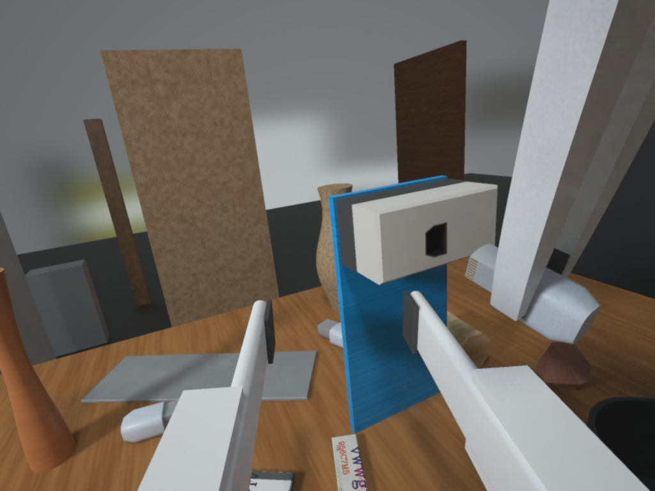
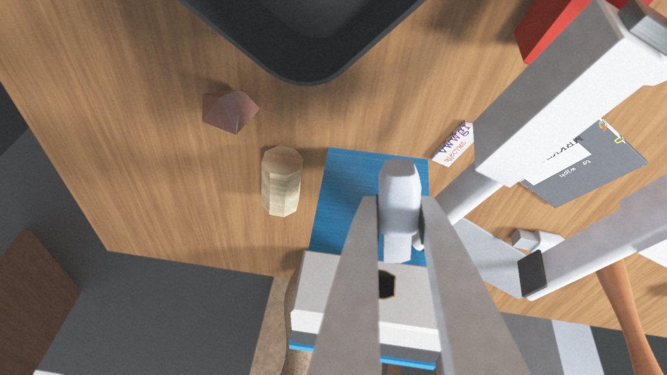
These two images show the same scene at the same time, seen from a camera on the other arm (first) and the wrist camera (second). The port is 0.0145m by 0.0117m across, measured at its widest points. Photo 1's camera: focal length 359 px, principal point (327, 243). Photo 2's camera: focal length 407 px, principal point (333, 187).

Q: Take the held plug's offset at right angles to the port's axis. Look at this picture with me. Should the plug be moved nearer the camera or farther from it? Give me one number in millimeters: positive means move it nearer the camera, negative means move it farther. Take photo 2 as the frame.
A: +2.5 mm
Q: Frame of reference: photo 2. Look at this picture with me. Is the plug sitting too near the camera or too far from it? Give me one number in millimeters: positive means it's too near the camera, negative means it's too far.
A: -2.5 mm
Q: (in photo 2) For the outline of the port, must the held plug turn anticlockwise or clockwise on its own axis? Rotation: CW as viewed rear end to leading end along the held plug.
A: clockwise
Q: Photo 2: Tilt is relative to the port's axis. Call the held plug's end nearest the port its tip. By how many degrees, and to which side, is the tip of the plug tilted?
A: 11° to the right
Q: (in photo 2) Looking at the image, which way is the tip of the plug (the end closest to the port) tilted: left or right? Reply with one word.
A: right
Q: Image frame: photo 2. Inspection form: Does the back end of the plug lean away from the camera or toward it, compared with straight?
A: The back end leans 14° away from the camera.
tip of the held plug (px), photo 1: (475, 261)
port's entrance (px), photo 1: (436, 241)
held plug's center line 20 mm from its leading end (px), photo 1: (522, 288)
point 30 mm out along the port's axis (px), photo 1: (489, 258)
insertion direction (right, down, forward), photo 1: [-0.43, -0.23, 0.87]
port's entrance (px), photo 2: (382, 284)
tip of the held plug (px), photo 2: (396, 252)
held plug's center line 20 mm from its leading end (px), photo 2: (397, 214)
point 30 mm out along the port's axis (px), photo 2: (391, 250)
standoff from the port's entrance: 25.6 mm
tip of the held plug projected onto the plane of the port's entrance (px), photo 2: (387, 281)
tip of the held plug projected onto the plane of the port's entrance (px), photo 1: (432, 246)
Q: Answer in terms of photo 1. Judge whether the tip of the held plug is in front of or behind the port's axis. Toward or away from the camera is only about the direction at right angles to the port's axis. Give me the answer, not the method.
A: in front
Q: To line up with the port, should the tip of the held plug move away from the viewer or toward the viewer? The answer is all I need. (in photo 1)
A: away
